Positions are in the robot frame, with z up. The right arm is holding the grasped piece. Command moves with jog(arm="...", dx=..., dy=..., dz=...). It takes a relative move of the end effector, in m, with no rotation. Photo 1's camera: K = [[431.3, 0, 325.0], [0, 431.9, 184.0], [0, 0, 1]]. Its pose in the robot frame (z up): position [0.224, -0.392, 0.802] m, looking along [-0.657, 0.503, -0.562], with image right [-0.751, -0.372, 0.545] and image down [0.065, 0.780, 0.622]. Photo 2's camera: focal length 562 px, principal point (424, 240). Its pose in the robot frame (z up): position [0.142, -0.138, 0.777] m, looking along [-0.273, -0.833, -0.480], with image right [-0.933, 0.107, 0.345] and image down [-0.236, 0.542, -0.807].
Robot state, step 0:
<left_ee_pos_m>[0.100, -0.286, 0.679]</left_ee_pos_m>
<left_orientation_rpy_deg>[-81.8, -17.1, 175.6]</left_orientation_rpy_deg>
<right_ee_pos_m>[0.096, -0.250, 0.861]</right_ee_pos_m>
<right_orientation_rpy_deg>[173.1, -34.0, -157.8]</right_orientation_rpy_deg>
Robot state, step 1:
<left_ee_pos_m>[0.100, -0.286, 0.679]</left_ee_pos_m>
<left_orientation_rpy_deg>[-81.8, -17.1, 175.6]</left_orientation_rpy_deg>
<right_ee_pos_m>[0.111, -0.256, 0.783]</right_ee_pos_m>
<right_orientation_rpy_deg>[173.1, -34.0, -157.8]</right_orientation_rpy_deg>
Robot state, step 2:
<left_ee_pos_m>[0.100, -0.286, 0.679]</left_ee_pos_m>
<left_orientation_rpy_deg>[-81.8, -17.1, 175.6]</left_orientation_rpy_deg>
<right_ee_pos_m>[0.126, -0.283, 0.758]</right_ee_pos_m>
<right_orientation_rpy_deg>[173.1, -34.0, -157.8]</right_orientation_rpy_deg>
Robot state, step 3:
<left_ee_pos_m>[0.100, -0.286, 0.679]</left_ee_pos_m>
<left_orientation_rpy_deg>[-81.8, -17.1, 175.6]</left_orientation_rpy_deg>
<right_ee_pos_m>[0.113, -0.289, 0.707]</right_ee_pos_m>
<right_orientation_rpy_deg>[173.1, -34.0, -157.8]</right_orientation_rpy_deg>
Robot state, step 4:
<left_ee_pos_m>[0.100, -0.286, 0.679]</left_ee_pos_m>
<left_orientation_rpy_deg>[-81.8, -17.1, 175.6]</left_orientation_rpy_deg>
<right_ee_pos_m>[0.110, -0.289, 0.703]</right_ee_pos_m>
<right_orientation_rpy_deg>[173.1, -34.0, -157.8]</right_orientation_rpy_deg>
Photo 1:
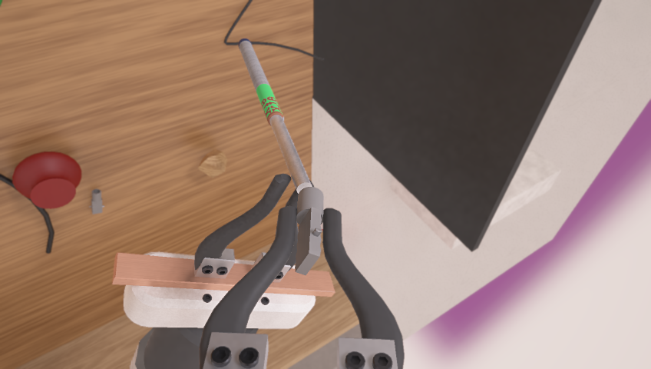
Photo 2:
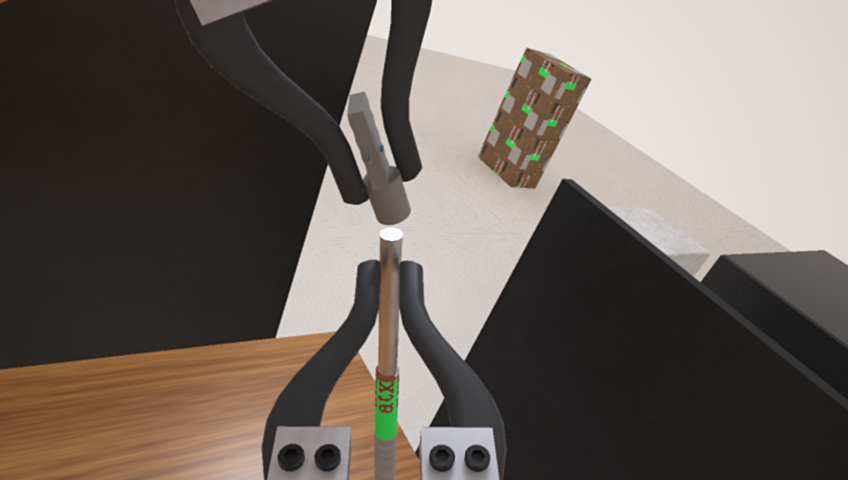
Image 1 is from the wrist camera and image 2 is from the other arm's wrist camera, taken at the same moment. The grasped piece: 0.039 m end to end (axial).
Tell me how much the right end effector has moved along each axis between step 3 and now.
[-0.003, 0.000, -0.004]
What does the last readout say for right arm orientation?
[173.1, -34.0, -157.8]
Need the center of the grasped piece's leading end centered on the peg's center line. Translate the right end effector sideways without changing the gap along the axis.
jog(arm="right", dx=0.001, dy=0.001, dz=0.000)
